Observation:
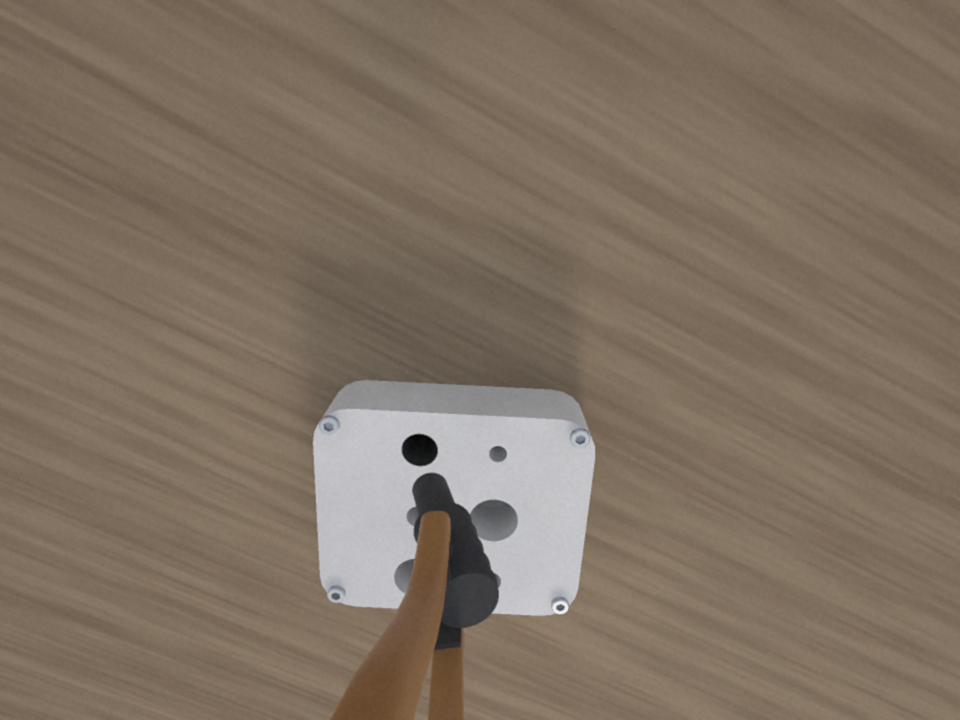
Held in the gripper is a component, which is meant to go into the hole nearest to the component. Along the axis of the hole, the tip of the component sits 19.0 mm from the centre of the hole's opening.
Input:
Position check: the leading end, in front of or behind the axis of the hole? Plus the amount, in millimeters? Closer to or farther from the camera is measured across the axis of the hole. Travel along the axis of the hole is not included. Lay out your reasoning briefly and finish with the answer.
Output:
Leading end at [429, 487], hole at [419, 450]
Gap along the axis ≈ 19.0 mm
Pushed straight in, it lands at [435, 454]
Its miss has a component of 0.8 px away from the viewer
Scale that way ≈ 2.89 px/mm
Offset = 0.8 / 2.89 = 0.3 mm
=> behind, 0.3 mm
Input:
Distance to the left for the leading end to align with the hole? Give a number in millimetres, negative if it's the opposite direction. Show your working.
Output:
Leading end at [429, 487], hole at [419, 450]
Gap along the axis ≈ 19.0 mm
Pushed straight in, it lands at [435, 454]
Its miss has a component of 16.5 px to the right
Scale that way ≈ 3.26 px/mm
Offset = 16.5 / 3.26 = 5.1 mm
=> 5.1
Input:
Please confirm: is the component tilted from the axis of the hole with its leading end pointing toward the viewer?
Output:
no
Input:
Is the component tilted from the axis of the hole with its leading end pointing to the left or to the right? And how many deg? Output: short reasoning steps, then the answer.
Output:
Leading end at [429, 487]
30 mm back along its center line: [452, 555]
If it were straight, that would be at [416, 558]
The difference has a component of 34.0 px to the right
At about 4.38 px/mm, that's 34.0 / 4.38 = 7.8 mm
Its tail end leans asin(7.8 / 30) = 15° that way, so its leading end points to the left
=> left, 15 deg
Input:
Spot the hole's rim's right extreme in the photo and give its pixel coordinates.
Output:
[437, 453]
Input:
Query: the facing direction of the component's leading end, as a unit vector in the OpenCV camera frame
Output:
[-0.25, -0.31, 0.92]
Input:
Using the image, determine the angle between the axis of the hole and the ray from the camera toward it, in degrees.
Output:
29 deg
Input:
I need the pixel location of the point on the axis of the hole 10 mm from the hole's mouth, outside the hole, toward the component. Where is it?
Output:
[415, 466]
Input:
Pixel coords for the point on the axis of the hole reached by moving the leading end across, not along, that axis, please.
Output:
[411, 483]
